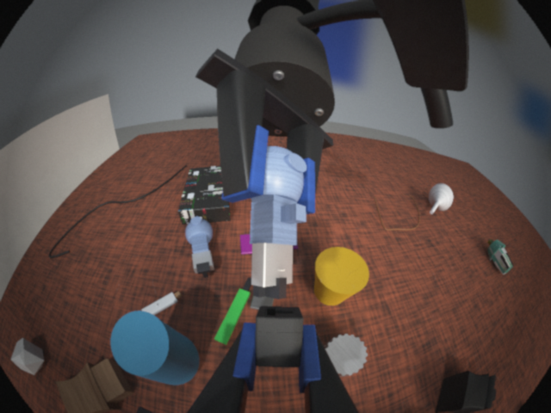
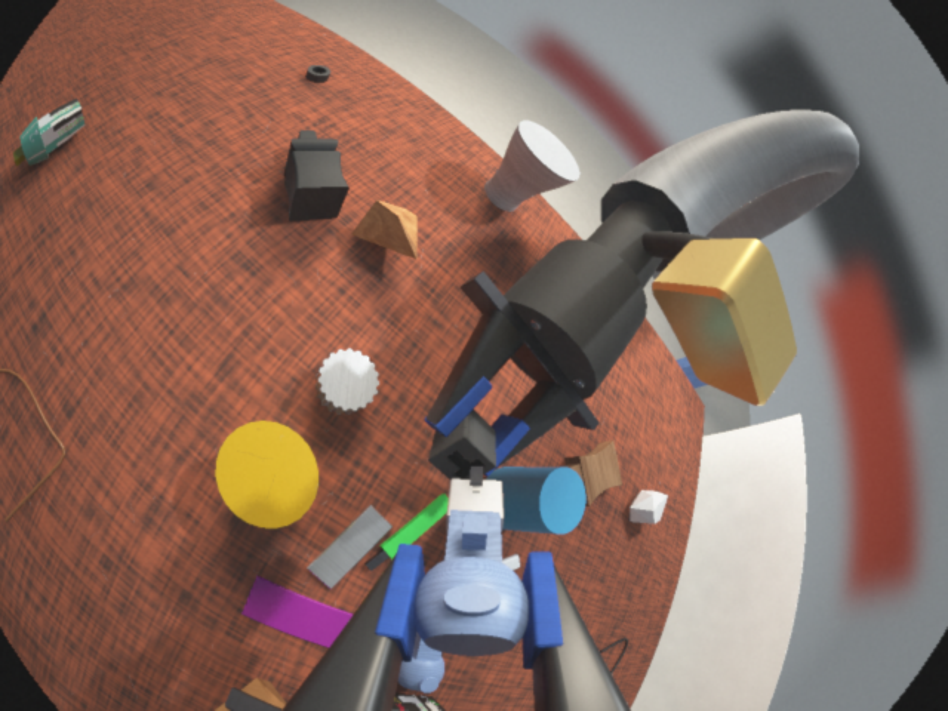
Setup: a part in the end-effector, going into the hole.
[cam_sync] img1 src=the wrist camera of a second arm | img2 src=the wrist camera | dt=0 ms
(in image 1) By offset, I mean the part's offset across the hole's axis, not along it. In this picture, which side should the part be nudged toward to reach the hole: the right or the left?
It should be nudged toward the right.
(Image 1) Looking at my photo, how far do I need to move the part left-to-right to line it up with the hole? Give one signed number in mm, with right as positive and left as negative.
+3.3 mm
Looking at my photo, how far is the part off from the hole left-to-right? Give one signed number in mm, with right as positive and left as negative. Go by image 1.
-3.3 mm
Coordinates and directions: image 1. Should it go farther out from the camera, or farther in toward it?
Farther out from the camera, 4.6 mm.
